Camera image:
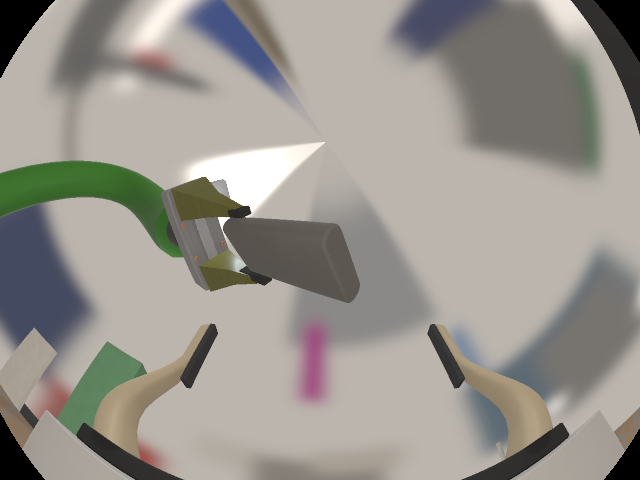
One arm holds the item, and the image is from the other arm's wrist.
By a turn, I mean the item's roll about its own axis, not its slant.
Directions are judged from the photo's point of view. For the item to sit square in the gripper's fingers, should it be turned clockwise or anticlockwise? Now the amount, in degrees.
15.1° clockwise

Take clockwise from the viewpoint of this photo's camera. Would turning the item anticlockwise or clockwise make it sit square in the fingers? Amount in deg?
15.1° clockwise

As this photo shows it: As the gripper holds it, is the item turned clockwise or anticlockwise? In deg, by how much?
15.1° anticlockwise
